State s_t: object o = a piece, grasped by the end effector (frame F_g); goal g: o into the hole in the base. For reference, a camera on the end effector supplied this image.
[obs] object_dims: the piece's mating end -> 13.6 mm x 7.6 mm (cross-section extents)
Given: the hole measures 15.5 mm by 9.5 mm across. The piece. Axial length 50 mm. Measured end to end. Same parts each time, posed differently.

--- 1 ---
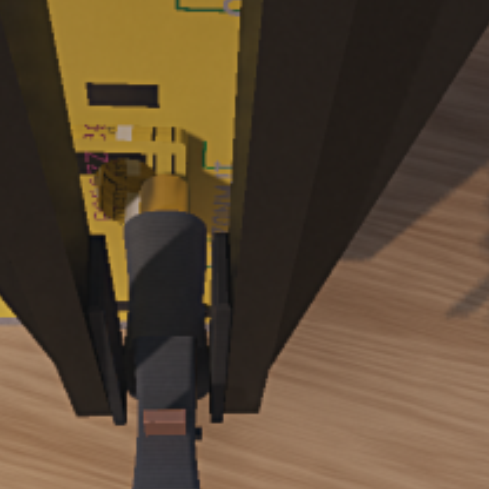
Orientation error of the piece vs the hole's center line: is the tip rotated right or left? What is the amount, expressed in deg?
left, 3°
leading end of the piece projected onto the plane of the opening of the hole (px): [166, 198]
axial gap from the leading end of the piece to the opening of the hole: 0 mm

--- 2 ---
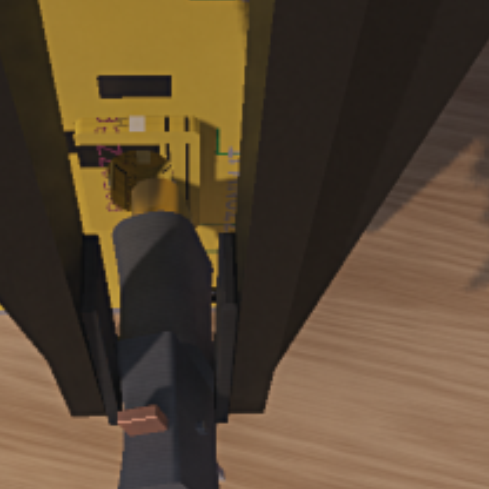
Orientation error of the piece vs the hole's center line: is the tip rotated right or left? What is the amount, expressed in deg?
left, 2°
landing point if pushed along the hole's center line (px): [162, 199]
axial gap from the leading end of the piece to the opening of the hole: 1 mm

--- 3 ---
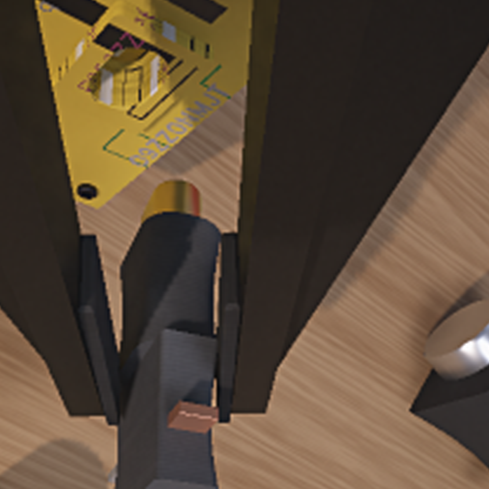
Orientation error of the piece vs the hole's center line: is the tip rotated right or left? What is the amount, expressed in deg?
0°
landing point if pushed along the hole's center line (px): [177, 91]
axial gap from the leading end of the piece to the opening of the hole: 21 mm

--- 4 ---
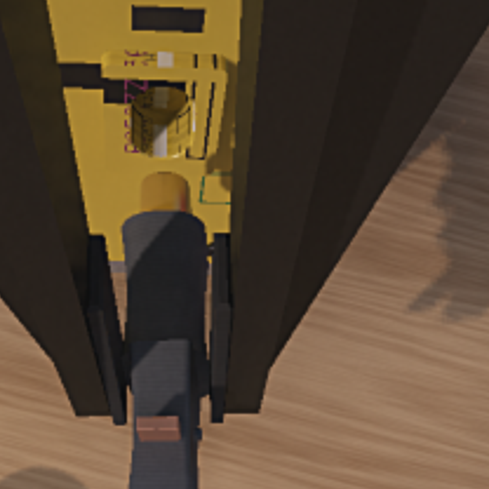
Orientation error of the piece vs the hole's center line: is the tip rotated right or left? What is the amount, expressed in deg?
0°
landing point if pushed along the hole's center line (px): [165, 143]
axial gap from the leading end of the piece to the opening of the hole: 10 mm

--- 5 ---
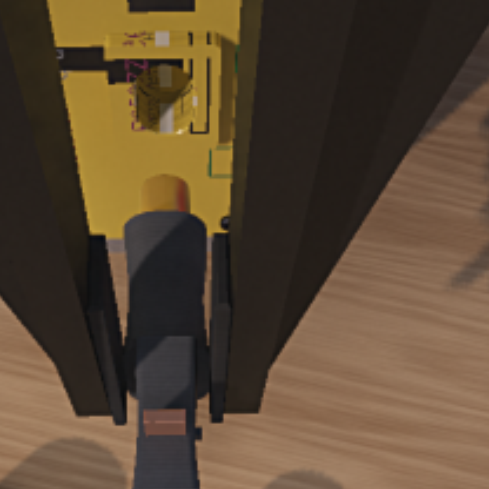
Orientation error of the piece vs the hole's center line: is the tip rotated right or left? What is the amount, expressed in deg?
0°
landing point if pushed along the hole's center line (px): [165, 102]
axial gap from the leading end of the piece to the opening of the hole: 19 mm

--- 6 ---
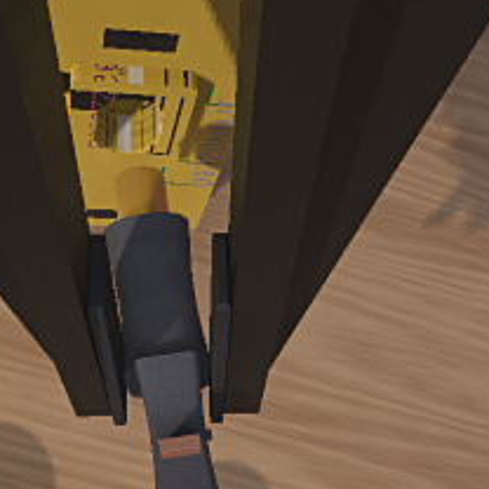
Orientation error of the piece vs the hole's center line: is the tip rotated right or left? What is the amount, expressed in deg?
left, 7°
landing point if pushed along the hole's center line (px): [138, 125]
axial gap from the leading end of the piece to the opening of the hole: 10 mm

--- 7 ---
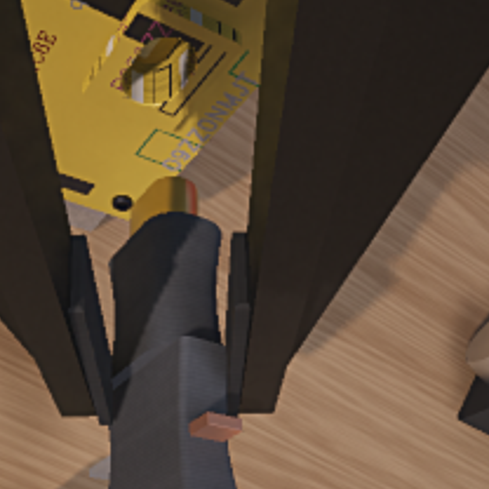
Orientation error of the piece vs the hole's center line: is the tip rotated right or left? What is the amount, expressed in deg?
0°
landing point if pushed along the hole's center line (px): [162, 75]
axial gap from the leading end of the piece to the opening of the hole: 24 mm

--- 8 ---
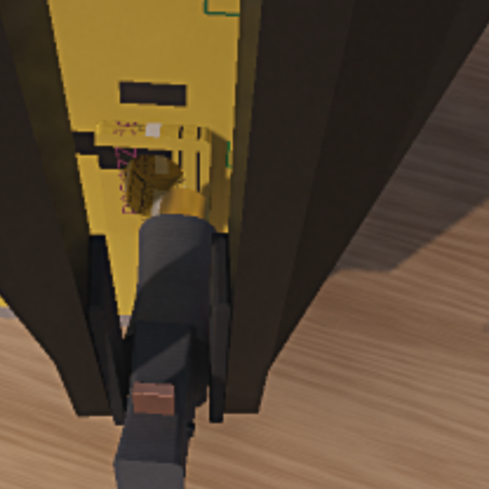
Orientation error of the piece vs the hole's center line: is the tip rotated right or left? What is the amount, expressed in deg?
0°
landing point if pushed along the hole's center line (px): [187, 189]
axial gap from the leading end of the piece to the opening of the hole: 6 mm
